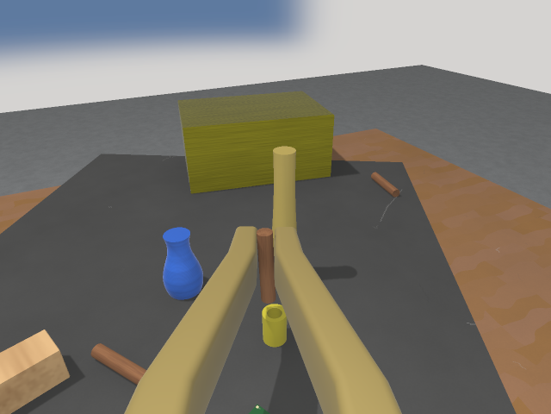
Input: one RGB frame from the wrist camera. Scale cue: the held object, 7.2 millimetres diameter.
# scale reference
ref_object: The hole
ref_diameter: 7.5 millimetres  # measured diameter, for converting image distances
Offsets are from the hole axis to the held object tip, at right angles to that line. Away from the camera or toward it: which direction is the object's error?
Toward the camera.

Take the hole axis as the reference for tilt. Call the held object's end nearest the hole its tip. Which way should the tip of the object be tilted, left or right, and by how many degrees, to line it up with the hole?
Left, 1.5 degrees

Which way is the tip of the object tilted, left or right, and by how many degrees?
Right, 1.5 degrees

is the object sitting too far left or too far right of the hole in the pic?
too far left

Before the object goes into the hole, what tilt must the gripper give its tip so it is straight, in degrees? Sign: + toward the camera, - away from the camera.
-1.8°

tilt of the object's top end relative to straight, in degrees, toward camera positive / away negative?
-1.8°
